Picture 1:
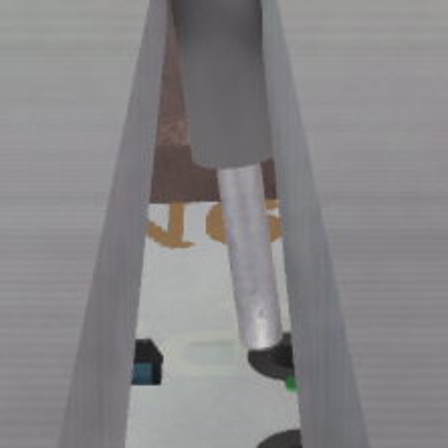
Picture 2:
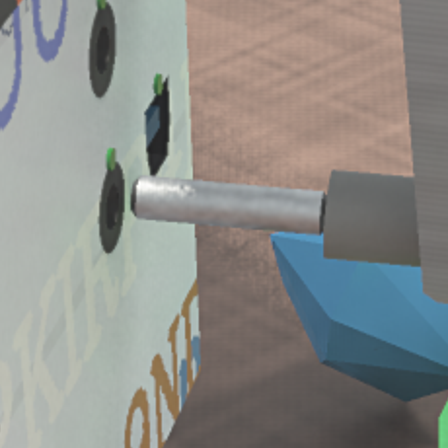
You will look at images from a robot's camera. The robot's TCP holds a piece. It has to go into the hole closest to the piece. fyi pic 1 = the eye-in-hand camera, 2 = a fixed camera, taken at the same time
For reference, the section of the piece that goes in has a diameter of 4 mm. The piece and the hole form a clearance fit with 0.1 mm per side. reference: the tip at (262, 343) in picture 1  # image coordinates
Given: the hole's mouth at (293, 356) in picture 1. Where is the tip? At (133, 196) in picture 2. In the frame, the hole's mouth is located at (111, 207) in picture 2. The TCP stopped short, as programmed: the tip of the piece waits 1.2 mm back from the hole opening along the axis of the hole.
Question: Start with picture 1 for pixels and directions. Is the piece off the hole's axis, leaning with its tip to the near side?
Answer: yes
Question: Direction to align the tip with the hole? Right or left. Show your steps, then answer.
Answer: Tip at (262, 343), hole at (293, 356)
Gap along the axis ≈ 1.2 mm
Pushed straight in, it lands at (263, 356)
Its miss has a component of 30.1 px left
Scale that way ≈ 10.96 px/mm
Offset = 30.1 / 10.96 = 2.7 mm
Final answer: right
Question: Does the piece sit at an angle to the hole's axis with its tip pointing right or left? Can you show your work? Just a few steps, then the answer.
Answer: Tip at (262, 343)
30 mm back along its center line: (218, 22)
If it were straight, that would be at (251, 25)
The difference has a component of 33.1 px left
At about 11.21 px/mm, that's 33.1 / 11.21 = 3.0 mm
Its rear end leans asin(3.0 / 30) = 6° that way, so its tip points right
Final answer: right
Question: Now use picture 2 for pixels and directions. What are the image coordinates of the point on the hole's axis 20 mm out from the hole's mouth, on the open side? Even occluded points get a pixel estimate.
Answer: (327, 225)
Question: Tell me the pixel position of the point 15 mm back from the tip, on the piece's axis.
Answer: (295, 211)
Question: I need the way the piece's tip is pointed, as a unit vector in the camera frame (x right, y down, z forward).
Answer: [-0.98, -0.10, 0.14]
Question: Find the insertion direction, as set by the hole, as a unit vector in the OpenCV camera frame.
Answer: [-0.96, -0.11, 0.25]
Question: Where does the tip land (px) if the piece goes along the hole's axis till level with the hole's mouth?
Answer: (120, 195)
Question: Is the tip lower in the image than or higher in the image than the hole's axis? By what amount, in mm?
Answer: 1.2 mm higher
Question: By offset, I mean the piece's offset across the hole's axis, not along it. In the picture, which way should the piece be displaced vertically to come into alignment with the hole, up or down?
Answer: Down
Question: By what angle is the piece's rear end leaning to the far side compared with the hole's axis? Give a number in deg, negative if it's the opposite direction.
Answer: 7
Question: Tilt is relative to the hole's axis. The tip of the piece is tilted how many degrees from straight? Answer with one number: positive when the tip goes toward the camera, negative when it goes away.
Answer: +7°
